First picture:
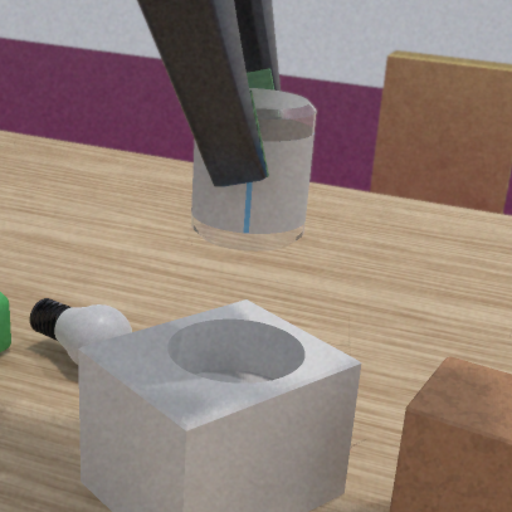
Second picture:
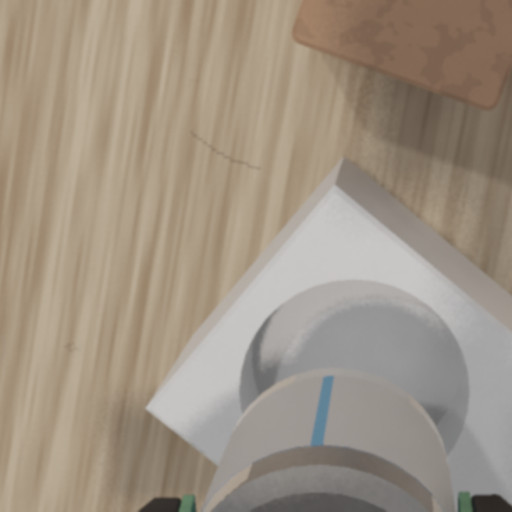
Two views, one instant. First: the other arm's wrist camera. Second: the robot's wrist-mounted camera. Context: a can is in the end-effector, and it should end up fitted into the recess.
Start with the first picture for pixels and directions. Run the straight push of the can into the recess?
Yes. It's lined up and straight, so slide it straight in.
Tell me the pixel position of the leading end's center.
(247, 233)
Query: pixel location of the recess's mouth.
(236, 348)
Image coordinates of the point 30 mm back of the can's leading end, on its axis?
(255, 121)
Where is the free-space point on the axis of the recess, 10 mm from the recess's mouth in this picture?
(238, 316)
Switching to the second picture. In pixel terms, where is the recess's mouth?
(354, 392)
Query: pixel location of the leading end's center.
(336, 471)
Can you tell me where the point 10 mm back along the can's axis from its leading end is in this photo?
(332, 503)
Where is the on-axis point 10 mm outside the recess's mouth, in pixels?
(352, 413)
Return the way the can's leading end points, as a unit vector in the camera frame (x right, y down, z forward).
[0.01, -0.12, 0.99]
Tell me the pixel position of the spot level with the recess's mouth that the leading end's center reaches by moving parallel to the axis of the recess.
(345, 388)
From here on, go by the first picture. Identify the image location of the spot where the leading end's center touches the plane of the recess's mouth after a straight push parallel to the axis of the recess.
(239, 346)
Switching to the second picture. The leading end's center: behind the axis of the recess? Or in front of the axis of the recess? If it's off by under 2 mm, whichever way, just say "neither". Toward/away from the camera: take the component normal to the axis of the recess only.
neither
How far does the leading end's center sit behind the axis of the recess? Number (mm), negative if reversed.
-0.5
